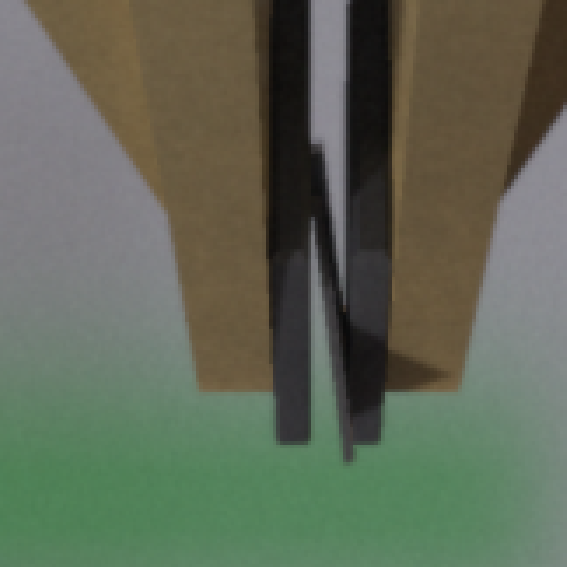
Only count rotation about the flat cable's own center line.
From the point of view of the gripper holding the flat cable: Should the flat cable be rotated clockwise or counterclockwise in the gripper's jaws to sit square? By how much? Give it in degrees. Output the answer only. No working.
7° clockwise
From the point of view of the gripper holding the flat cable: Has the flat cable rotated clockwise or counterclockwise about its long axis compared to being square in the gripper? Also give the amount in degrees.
7° counterclockwise
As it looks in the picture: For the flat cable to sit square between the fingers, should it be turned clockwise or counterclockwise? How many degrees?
7° clockwise
